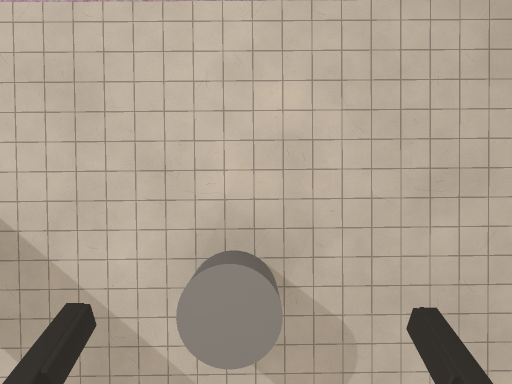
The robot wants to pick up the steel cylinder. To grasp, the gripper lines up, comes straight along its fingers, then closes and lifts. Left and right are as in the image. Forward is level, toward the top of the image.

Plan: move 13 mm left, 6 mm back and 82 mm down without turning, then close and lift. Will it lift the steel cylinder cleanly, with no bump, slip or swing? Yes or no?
No

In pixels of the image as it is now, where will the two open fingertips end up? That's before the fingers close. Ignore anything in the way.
(144, 266) and (316, 269)
